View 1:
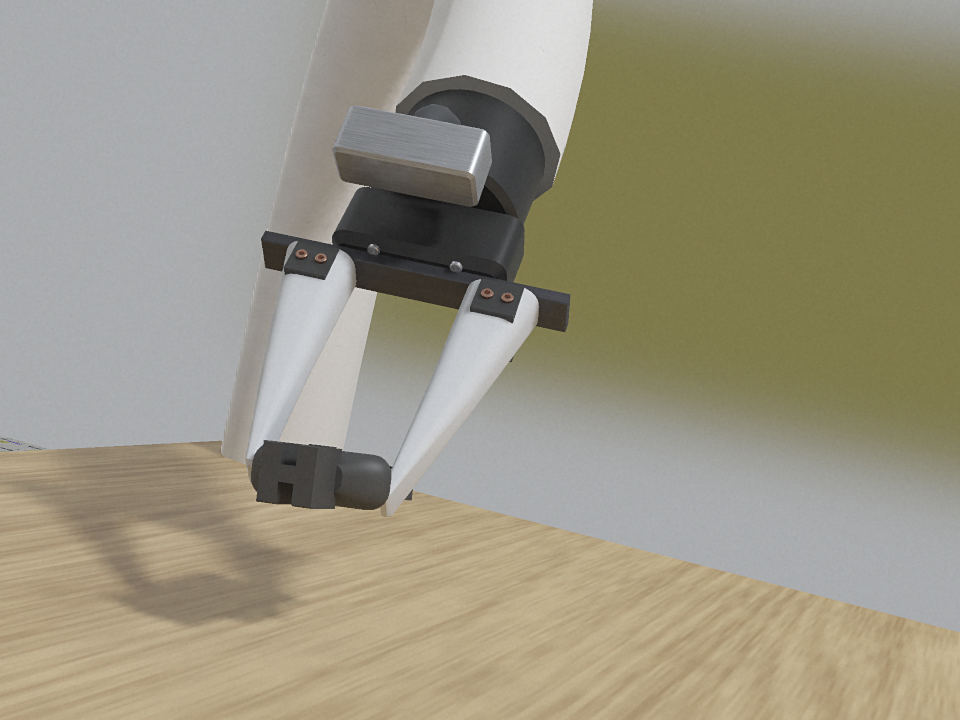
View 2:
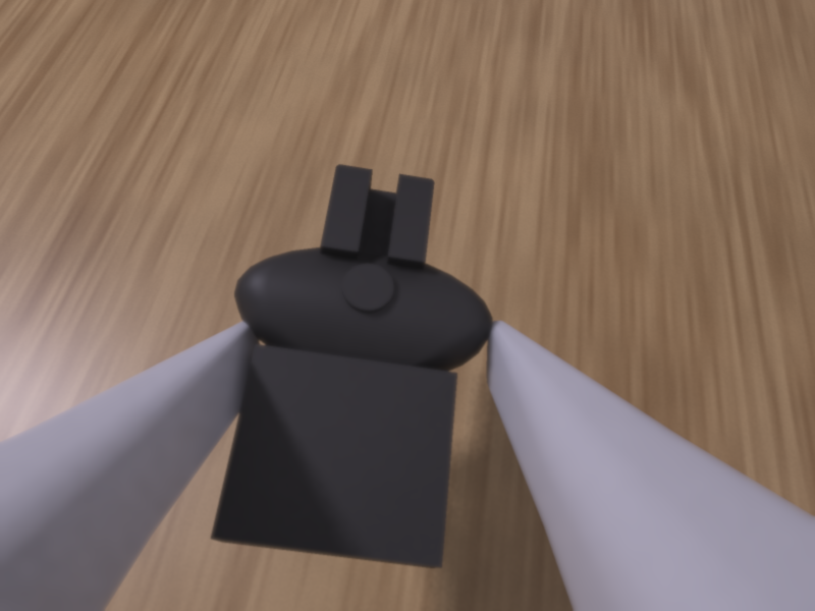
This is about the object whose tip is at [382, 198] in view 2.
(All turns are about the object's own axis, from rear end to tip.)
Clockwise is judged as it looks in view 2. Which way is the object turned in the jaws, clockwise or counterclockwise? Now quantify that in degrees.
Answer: Clockwise, 6°
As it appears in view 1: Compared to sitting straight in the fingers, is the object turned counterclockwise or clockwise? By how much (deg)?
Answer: Counterclockwise, 6°
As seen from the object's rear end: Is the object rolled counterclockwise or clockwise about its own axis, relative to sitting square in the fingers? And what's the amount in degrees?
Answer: Clockwise, 6°
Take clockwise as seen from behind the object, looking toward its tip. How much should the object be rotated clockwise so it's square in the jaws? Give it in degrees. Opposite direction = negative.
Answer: -6
